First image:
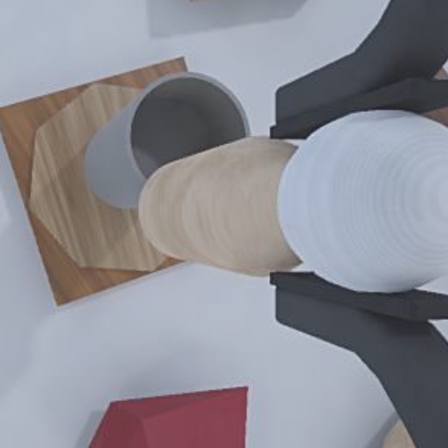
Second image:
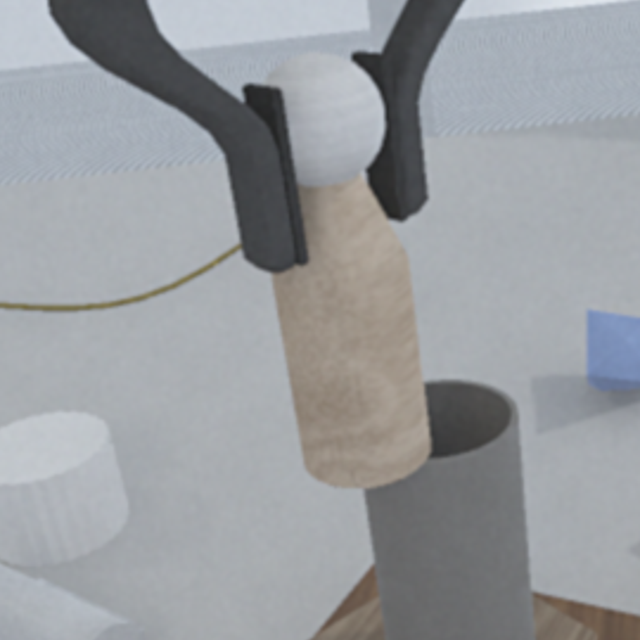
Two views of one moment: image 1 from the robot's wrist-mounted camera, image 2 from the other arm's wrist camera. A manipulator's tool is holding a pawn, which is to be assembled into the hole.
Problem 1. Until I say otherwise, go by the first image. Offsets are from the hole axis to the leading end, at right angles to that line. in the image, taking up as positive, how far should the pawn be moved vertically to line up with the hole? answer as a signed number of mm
+16 mm
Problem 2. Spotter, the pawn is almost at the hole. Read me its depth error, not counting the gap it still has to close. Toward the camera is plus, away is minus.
+5 mm
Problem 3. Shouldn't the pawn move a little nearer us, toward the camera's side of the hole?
No
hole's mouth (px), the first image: (189, 138)
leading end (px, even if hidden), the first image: (185, 209)
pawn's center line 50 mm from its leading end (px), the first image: (319, 204)
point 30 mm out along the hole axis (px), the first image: (252, 110)
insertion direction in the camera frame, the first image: [-0.18, 0.00, 0.98]
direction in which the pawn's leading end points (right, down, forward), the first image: [-0.18, 0.00, 0.98]
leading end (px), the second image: (367, 454)
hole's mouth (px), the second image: (436, 418)
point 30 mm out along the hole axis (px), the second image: (419, 267)
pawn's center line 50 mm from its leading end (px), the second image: (327, 182)
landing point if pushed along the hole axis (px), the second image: (367, 455)
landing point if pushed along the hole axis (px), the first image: (185, 209)
